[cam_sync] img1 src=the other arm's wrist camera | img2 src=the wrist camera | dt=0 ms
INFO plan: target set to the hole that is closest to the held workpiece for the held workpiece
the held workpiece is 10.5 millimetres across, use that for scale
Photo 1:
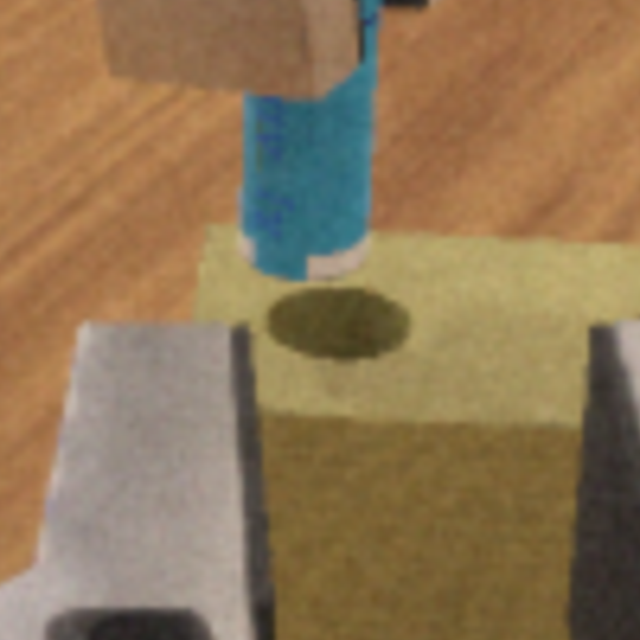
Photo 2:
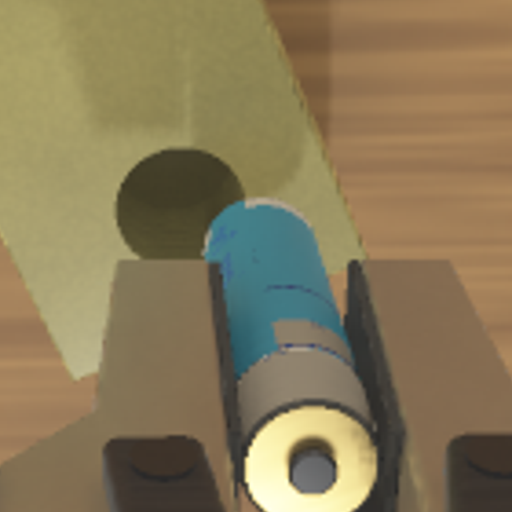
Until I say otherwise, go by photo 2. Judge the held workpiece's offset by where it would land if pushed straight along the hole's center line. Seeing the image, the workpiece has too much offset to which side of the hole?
The right
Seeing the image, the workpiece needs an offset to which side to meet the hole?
The left
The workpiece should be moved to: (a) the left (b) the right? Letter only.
a
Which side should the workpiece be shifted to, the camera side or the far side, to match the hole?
The camera side, 1.7 mm.
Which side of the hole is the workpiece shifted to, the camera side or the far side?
The far side, 1.7 mm.
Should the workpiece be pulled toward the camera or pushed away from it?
pulled
